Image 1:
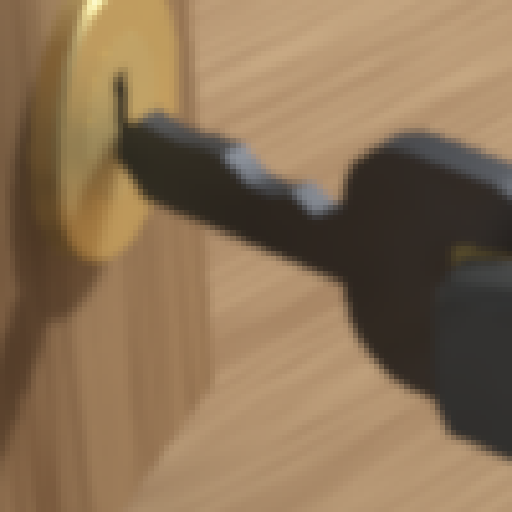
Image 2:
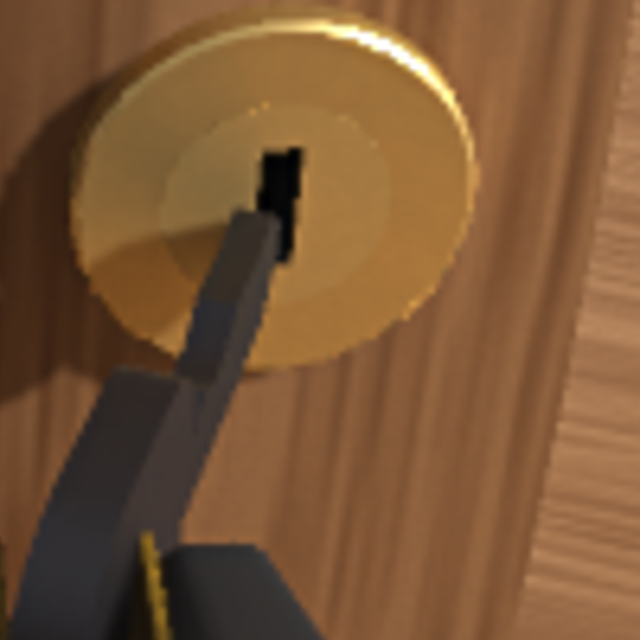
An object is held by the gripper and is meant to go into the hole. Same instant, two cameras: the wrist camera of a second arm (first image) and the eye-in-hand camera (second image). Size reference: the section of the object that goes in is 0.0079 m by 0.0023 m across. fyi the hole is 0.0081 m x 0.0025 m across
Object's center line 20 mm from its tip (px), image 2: (178, 433)
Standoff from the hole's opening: 1 mm
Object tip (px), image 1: (125, 141)
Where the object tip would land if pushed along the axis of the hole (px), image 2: (257, 232)
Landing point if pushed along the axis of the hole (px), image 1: (118, 140)
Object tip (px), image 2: (259, 237)
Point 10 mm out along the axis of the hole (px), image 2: (305, 302)
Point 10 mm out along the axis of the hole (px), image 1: (234, 133)
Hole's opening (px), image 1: (121, 116)
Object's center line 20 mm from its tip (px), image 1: (307, 217)
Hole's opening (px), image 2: (276, 207)
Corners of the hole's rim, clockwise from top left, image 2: (261, 148), (304, 148), (291, 264), (249, 265)
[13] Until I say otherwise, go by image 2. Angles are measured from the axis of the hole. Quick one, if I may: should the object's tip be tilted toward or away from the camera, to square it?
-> Toward
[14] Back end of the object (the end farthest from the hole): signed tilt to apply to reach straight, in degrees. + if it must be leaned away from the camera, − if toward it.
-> 7°
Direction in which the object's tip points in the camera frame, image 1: [-0.72, -0.37, 0.59]
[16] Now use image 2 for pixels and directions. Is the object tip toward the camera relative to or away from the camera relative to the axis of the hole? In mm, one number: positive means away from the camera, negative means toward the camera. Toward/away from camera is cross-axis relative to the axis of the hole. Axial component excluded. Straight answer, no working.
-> +1
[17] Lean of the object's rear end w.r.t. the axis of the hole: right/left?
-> Left
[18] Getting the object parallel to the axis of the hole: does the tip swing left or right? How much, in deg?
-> 20° left
